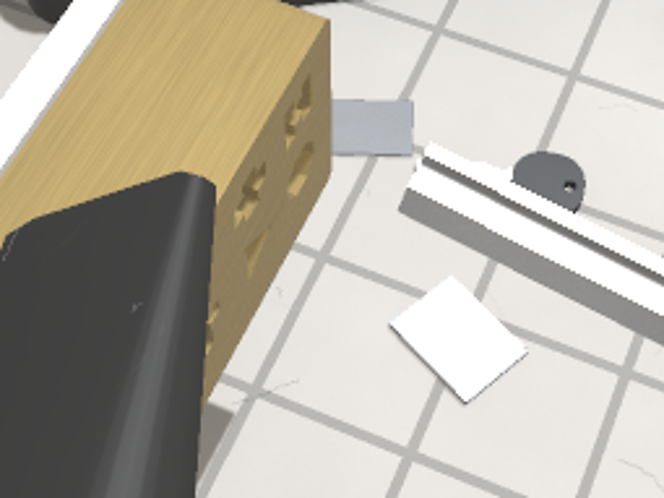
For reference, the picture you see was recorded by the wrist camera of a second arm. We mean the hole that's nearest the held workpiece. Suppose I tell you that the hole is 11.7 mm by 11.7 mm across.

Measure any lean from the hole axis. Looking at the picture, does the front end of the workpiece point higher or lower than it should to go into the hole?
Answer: higher
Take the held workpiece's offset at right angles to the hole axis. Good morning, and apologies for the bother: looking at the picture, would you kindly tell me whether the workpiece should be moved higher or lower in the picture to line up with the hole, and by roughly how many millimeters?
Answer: Higher, by 4 mm
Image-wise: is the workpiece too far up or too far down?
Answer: Too far down
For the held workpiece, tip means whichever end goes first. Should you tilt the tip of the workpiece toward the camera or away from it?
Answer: away
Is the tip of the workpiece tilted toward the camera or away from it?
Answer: toward
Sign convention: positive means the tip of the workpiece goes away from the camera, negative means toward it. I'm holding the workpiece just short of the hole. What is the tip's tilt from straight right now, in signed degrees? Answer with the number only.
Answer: -9
